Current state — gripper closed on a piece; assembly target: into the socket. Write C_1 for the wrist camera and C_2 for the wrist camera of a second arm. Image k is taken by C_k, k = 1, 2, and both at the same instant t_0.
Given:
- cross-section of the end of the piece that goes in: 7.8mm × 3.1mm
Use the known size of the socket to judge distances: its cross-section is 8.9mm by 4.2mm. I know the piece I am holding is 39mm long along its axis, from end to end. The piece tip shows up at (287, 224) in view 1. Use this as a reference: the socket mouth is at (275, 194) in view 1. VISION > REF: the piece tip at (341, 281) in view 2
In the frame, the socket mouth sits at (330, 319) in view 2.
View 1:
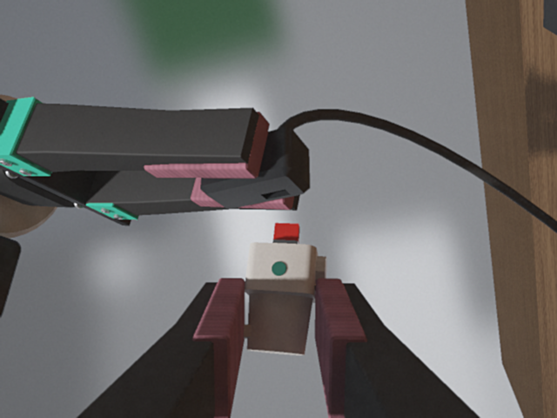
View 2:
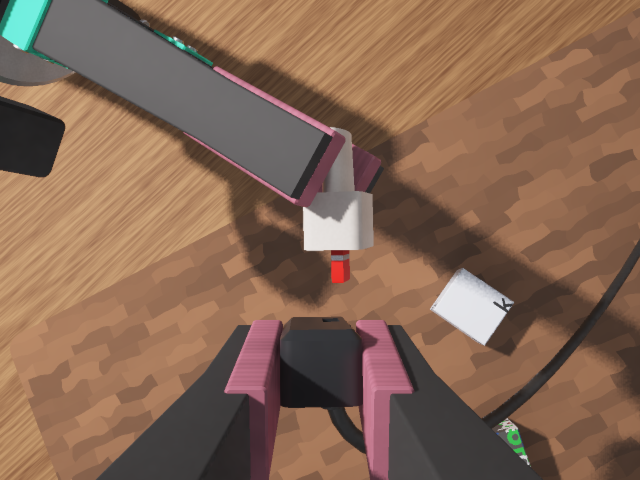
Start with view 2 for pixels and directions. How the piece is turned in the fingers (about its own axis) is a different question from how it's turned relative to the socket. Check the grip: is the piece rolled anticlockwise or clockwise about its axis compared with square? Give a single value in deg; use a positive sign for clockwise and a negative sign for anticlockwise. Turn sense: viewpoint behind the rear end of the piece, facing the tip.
-8

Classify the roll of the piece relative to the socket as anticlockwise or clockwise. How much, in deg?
18 degrees clockwise

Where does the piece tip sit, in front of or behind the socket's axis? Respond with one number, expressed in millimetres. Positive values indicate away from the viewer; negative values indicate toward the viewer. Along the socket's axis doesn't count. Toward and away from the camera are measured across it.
3.0

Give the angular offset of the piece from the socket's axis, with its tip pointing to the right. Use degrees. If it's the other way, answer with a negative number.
1

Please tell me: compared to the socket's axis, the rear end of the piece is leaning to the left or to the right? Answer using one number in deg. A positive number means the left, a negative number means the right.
1

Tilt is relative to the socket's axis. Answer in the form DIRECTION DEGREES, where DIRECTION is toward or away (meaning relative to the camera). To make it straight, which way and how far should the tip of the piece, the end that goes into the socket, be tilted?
toward 5
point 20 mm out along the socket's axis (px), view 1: (274, 253)
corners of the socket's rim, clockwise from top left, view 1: (260, 194), (285, 189), (290, 194), (266, 199)
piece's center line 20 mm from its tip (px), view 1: (281, 286)
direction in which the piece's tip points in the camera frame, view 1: [0.10, -0.92, 0.39]
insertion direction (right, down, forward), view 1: [0.01, -0.91, 0.41]
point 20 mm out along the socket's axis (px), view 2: (329, 242)
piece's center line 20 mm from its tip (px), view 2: (339, 205)
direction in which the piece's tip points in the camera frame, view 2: [0.02, 1.00, 0.03]
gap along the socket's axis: 9.9 mm
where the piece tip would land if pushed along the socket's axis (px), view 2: (341, 318)
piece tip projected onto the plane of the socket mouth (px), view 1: (287, 196)
